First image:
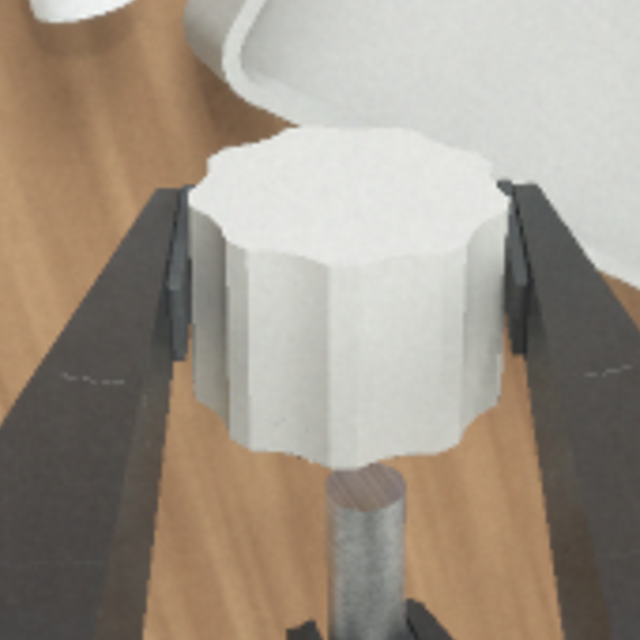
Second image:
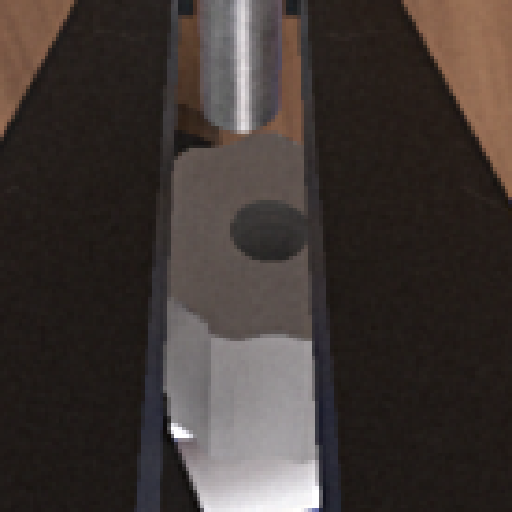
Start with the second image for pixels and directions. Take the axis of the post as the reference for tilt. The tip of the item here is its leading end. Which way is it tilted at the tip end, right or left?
right
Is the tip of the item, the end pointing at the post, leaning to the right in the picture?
Yes
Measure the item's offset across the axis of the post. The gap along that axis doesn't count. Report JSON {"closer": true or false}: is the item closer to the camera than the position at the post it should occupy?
{"closer": true}
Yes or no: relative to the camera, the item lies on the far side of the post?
No
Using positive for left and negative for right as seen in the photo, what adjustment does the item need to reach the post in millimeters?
+2.8 mm
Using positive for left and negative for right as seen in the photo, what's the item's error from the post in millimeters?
-2.8 mm
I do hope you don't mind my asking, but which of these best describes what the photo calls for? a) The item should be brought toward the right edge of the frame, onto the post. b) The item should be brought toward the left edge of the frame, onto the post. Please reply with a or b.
b
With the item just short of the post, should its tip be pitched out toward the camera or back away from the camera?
Back away from the camera
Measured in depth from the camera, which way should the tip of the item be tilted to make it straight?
Away from the camera
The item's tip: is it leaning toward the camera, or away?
toward
